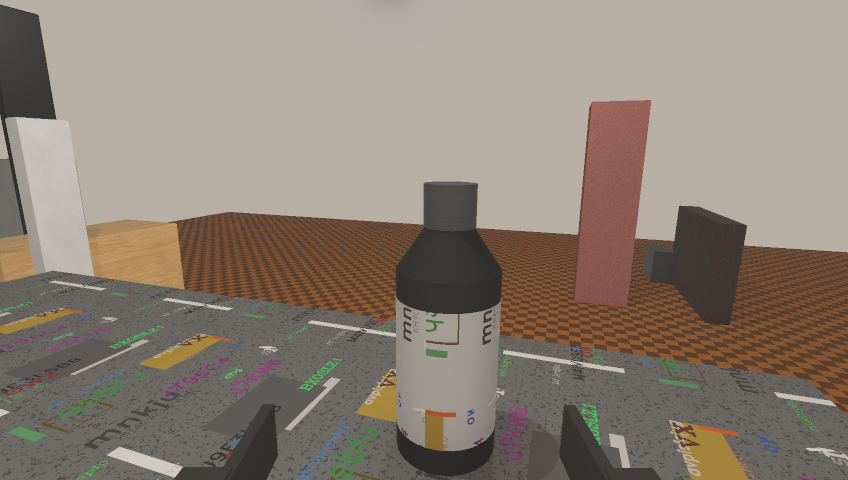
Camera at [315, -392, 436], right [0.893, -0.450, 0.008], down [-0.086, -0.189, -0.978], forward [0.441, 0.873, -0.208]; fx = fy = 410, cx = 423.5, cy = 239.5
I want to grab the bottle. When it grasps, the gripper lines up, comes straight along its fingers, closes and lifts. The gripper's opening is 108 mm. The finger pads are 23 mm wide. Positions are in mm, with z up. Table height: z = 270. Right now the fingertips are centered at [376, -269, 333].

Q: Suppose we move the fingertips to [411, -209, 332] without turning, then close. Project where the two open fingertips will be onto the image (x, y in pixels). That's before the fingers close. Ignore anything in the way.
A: [328, 346] and [527, 347]

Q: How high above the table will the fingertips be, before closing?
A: 62 mm

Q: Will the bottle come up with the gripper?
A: Yes
